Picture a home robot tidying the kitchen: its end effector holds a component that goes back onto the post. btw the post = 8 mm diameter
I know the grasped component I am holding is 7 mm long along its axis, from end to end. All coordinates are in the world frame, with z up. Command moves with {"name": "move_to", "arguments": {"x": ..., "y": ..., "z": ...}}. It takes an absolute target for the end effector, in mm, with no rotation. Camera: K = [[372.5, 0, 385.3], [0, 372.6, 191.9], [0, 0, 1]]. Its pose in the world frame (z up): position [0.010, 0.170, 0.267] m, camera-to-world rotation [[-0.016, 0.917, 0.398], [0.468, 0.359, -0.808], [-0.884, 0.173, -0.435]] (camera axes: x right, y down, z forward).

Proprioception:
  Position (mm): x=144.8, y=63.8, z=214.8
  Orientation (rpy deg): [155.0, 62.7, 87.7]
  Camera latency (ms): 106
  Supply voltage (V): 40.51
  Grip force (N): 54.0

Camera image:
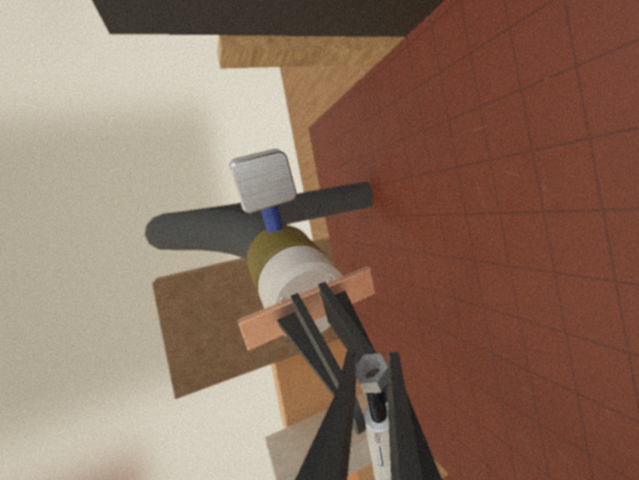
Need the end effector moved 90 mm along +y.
{"name": "move_to", "arguments": {"x": 144.8, "y": 153.8, "z": 214.8}}
